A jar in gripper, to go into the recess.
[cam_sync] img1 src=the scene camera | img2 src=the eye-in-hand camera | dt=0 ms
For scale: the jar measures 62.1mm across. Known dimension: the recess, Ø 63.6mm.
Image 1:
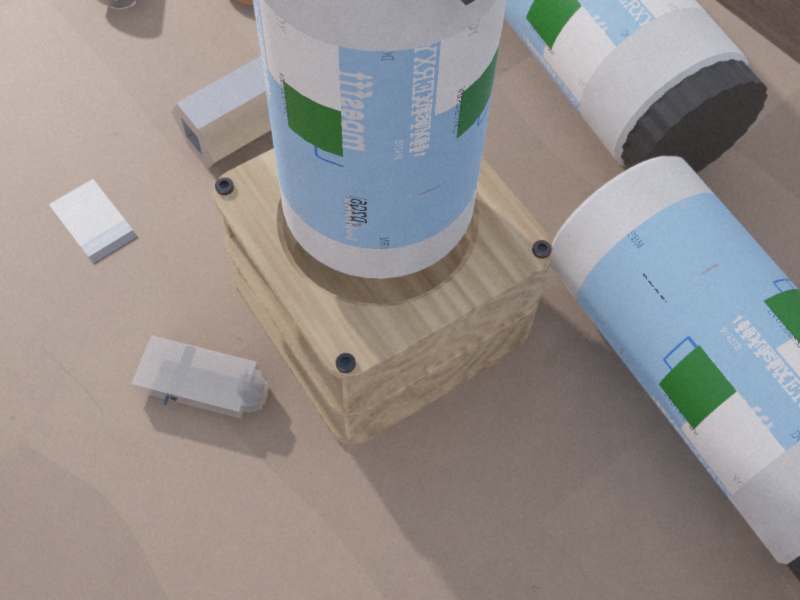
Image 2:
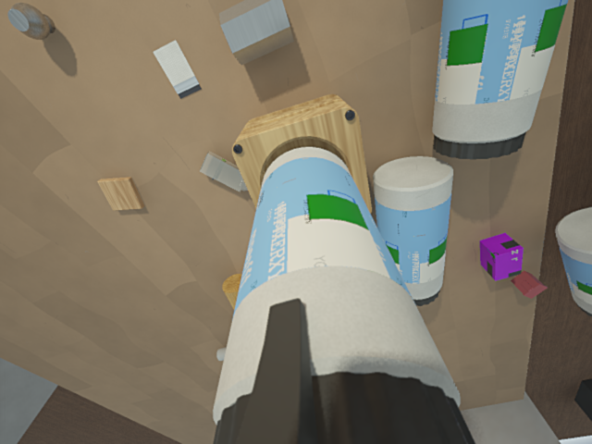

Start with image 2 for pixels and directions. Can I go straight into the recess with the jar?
Yes. It's lined up and straight, so guide it straight in.
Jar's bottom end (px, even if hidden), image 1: (378, 197)
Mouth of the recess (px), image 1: (378, 216)
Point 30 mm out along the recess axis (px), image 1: (378, 165)
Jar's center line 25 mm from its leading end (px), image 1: (378, 152)
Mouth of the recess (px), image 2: (306, 183)
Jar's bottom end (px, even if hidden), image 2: (307, 190)
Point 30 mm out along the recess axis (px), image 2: (308, 203)
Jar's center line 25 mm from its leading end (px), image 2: (309, 209)
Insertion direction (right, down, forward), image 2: [-0.02, -0.56, 0.83]
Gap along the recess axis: 12.0 mm
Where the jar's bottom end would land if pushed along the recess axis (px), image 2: (306, 183)
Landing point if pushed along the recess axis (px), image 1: (378, 217)
